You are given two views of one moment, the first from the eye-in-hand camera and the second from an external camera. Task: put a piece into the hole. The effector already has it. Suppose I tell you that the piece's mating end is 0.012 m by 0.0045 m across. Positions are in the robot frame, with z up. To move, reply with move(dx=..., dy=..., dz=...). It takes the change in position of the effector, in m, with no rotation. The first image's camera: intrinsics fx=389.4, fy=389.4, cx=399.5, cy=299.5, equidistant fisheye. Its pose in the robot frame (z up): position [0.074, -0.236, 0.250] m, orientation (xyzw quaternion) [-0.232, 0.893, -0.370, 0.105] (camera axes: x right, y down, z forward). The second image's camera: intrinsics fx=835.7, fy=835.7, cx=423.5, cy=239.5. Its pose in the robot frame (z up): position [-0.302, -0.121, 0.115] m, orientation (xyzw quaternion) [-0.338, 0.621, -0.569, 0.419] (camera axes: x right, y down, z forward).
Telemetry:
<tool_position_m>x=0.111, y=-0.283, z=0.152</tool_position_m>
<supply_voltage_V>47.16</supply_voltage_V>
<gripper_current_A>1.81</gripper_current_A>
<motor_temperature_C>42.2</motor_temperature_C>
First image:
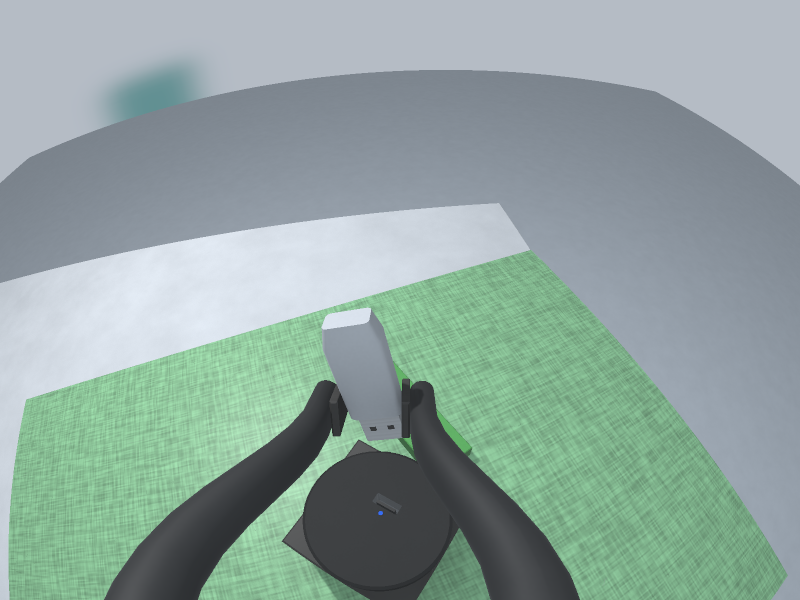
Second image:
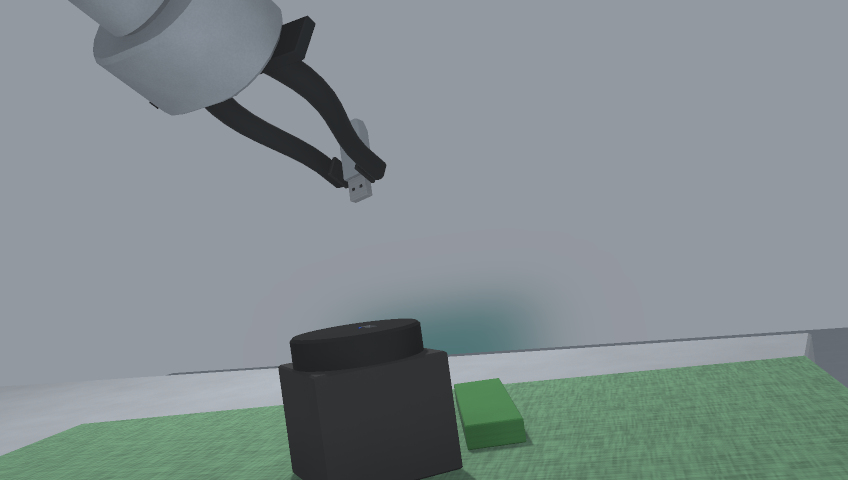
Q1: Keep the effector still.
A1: move(dx=0.000, dy=0.000, dz=0.000)
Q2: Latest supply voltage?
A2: 47.16 V
